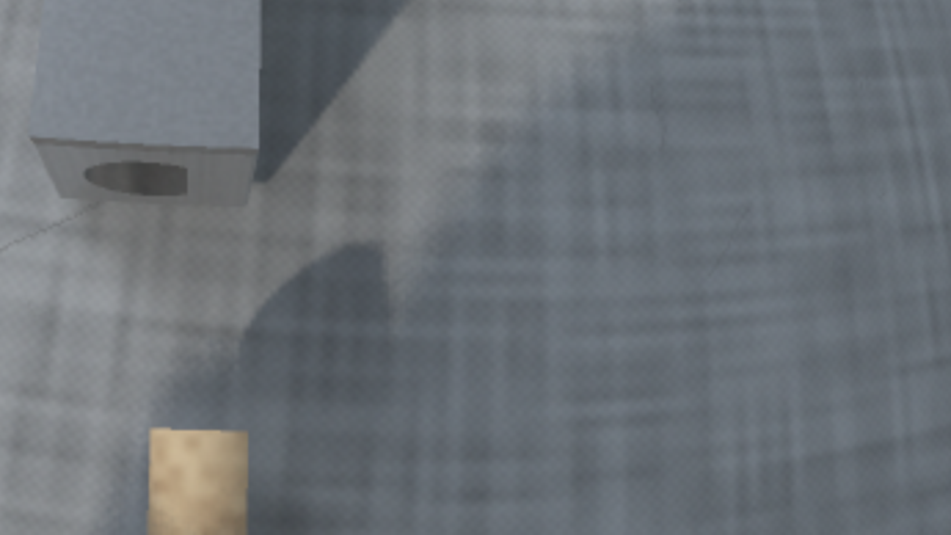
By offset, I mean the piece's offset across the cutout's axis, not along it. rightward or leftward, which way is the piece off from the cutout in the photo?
rightward
